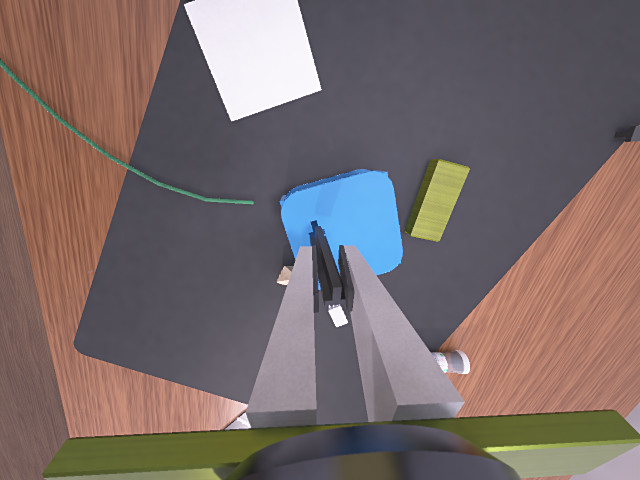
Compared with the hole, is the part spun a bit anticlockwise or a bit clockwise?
clockwise

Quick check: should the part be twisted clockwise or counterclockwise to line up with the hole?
counterclockwise

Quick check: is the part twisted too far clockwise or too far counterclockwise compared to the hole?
clockwise

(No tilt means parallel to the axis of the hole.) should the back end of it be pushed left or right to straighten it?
left

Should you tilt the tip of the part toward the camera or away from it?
away

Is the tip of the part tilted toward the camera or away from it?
toward

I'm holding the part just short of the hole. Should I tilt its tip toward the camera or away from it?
Away from the camera.
